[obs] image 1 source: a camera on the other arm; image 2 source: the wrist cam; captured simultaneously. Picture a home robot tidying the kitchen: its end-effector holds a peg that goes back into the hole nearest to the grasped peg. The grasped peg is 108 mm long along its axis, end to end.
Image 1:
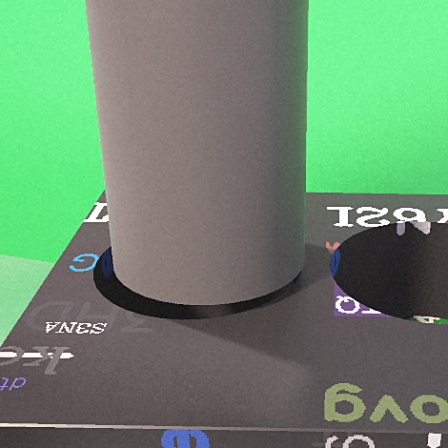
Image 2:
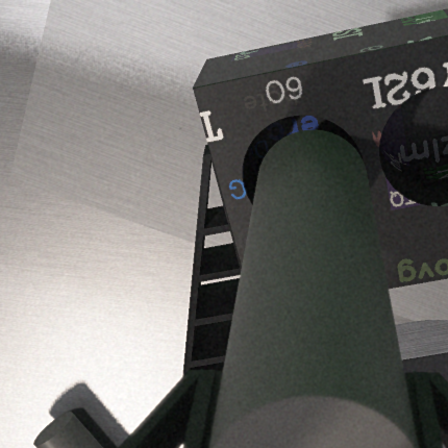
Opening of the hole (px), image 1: (200, 262)
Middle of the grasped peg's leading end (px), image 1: (210, 257)
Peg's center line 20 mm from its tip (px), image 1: (204, 114)
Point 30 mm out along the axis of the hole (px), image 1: (183, 45)
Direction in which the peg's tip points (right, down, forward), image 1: [-0.03, 0.89, 0.45]
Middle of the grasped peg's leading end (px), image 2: (312, 183)
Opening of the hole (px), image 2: (303, 175)
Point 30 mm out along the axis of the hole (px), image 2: (301, 227)
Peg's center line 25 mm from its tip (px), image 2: (312, 223)
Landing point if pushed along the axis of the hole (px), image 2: (312, 180)
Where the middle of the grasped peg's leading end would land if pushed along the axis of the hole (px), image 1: (211, 269)
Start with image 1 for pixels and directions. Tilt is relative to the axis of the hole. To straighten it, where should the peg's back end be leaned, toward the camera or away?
It should be leaned toward the camera.
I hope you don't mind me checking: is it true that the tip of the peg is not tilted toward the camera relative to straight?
No
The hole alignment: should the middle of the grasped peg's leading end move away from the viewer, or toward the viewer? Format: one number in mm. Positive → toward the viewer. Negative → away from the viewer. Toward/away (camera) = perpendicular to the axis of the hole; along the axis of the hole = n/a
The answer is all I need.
-2.1
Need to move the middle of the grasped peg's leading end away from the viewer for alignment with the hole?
Yes
